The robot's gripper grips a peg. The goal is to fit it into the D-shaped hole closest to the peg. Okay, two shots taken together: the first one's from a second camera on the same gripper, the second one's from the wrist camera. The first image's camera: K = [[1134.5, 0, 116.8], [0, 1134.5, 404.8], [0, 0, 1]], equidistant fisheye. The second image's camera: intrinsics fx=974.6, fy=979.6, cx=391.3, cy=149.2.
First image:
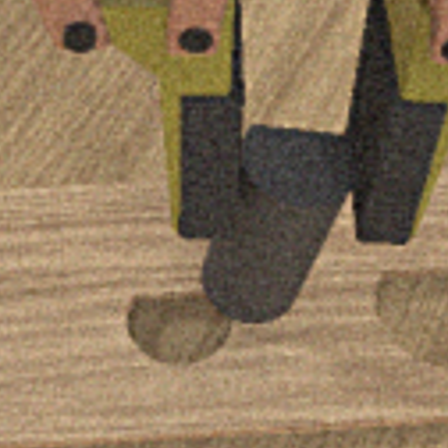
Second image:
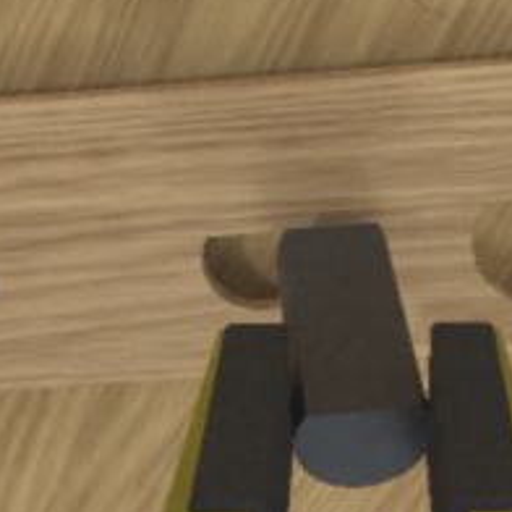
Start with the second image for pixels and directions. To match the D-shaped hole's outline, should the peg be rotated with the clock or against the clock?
against
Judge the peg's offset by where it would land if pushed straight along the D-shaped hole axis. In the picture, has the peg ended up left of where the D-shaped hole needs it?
No
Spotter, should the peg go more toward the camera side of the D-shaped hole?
No
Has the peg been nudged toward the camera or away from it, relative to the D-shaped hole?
Toward it
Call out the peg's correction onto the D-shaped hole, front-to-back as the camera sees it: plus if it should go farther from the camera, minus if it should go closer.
+7.5 mm
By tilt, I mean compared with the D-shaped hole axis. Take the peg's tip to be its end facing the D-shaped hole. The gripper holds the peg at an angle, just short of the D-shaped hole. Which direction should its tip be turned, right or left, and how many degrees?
Right, 8 degrees
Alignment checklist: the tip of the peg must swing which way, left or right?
right
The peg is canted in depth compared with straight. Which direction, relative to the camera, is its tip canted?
Toward the camera
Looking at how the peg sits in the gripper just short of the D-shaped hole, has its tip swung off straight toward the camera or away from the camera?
Its tip has swung 5° toward the camera.
